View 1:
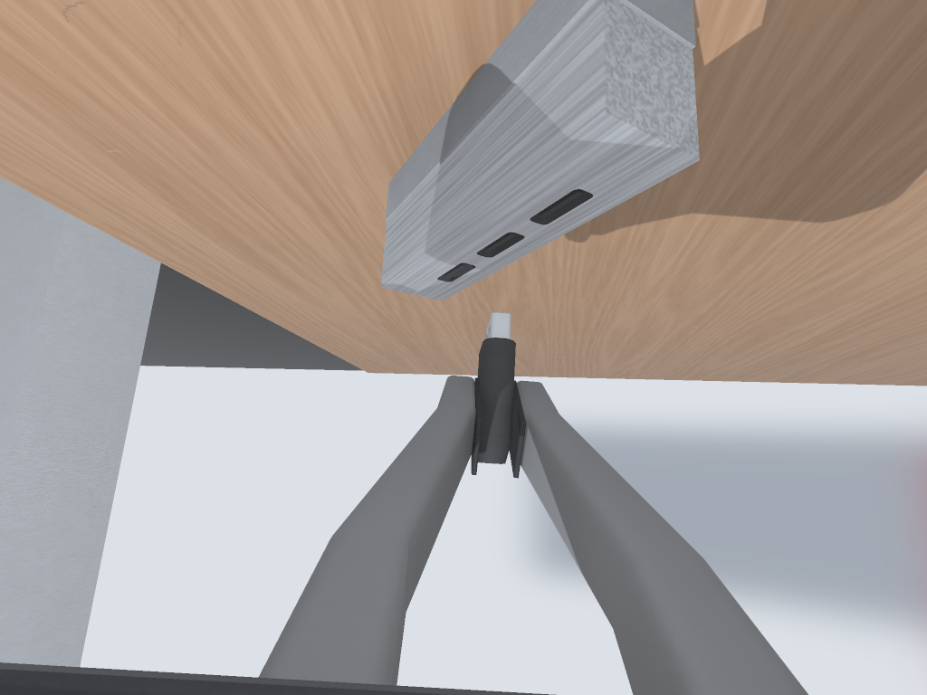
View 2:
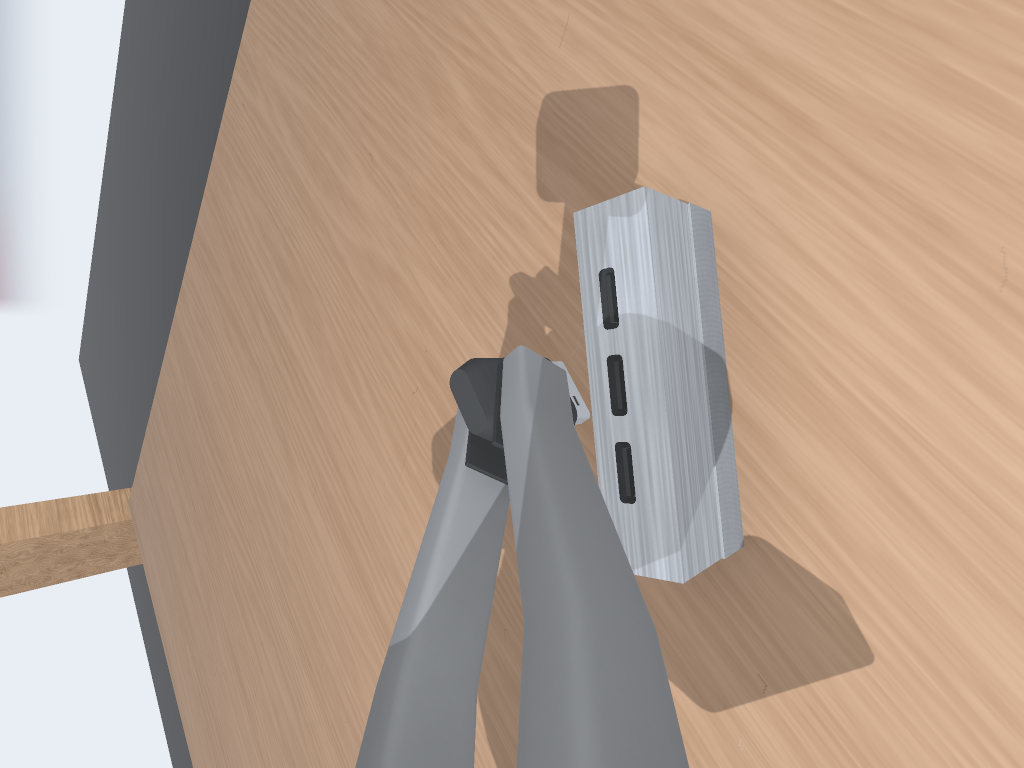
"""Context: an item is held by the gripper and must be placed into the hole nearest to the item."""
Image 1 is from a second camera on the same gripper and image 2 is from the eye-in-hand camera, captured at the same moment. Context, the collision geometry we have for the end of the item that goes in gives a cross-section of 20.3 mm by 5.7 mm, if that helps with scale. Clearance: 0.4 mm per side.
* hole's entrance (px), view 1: (499, 245)
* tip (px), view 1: (498, 321)
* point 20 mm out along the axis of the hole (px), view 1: (497, 304)
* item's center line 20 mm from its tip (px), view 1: (494, 385)
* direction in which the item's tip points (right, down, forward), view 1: [0.07, -0.97, 0.23]
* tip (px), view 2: (570, 392)
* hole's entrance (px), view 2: (616, 385)
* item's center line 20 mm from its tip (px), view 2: (527, 395)
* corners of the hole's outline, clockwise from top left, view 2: (606, 355), (622, 353), (628, 415), (611, 416)
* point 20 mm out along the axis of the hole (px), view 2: (581, 388)
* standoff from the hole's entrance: 26 mm
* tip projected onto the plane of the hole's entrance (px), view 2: (617, 387)
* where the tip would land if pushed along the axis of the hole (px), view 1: (501, 244)
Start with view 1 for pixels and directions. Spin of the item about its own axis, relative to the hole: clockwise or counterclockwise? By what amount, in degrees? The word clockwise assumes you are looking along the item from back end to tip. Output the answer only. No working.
counterclockwise, 27 deg
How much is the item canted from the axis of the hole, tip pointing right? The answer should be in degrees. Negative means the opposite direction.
1
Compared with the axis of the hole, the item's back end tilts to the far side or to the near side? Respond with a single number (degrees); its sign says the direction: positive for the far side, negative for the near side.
-1
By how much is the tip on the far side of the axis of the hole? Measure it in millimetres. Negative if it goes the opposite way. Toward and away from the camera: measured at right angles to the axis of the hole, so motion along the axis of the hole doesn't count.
-1
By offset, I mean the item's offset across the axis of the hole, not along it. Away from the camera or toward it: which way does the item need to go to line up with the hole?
away
